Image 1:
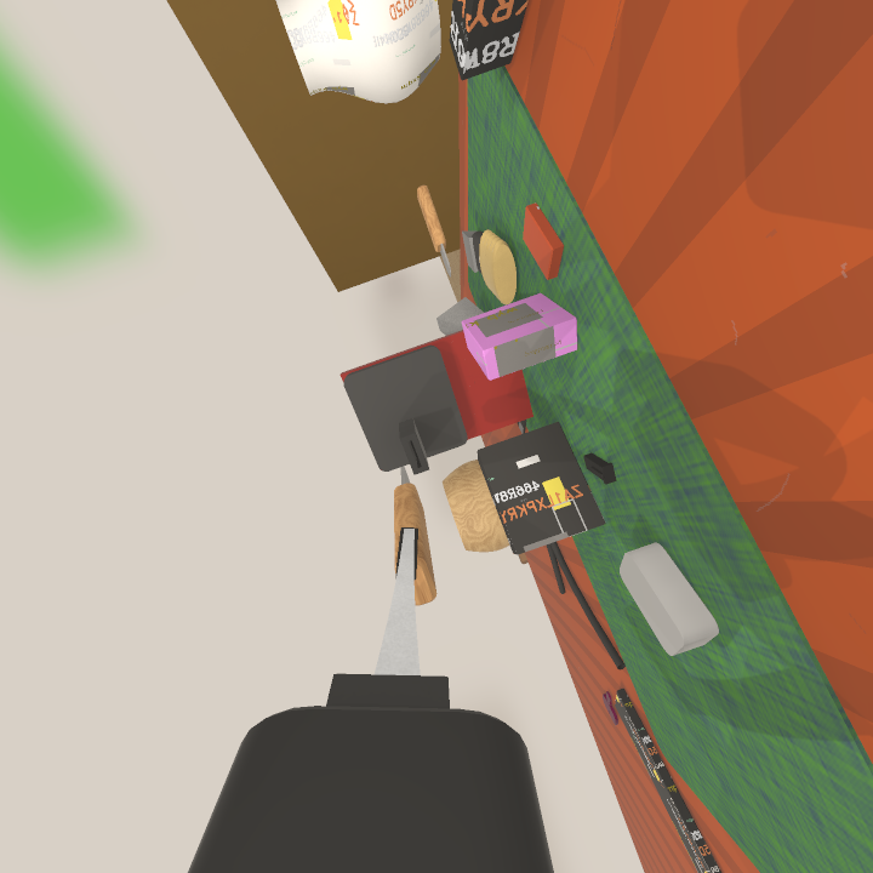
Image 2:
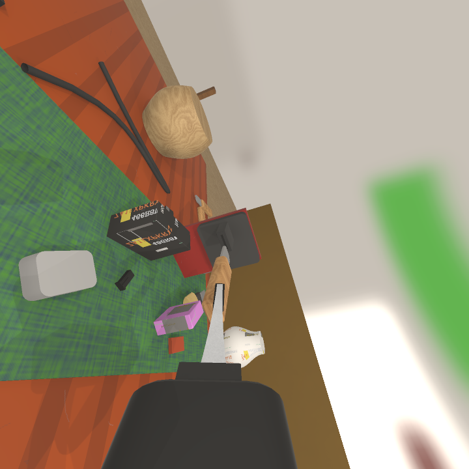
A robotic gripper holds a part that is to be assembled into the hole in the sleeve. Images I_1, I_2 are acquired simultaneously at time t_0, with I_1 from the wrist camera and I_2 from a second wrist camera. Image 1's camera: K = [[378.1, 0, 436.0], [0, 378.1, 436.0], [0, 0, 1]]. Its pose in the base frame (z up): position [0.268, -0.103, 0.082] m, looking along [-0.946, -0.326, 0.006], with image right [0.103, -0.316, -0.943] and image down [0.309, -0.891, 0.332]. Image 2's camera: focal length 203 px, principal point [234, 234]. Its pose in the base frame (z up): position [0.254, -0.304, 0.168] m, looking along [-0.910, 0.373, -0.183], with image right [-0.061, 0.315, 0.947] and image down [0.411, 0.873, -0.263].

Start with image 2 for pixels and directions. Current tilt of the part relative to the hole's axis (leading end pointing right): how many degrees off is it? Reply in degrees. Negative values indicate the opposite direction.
0

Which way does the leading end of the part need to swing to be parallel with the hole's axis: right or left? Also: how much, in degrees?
0°

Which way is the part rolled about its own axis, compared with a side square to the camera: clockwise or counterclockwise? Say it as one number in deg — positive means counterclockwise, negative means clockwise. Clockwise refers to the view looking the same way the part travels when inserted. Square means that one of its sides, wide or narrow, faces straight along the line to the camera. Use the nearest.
28

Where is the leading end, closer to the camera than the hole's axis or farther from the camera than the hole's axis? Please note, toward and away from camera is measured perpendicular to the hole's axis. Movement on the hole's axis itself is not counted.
closer

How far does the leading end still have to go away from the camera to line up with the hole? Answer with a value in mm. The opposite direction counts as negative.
4.1

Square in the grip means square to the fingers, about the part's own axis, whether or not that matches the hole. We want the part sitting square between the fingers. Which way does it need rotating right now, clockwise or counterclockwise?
It needs rotating clockwise, by 20°.

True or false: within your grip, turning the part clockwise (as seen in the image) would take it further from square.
False

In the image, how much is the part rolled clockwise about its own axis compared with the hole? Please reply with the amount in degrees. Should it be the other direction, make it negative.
2
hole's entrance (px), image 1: [414, 454]
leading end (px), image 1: [406, 475]
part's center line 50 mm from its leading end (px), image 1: [410, 516]
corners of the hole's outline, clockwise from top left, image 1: [407, 441], [411, 440], [421, 466], [418, 468]
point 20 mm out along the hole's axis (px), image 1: [416, 465]
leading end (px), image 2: [227, 250]
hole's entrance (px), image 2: [224, 242]
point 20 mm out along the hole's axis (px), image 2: [222, 248]
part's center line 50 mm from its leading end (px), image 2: [221, 274]
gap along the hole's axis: 29.4 mm
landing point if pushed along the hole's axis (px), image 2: [229, 240]
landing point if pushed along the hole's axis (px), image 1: [405, 458]

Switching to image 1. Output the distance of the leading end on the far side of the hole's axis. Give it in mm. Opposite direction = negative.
2.0
